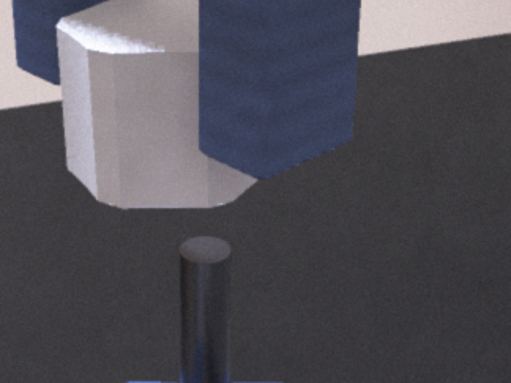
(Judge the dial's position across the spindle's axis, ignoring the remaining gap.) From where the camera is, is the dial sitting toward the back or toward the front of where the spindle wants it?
front

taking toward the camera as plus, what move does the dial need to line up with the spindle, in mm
-8.5 mm

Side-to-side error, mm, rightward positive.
-3.6 mm

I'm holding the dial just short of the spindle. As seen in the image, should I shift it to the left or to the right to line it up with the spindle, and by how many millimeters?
To the right, 3.6 mm

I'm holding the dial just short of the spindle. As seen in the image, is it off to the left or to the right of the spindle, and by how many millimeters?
To the left, 3.6 mm
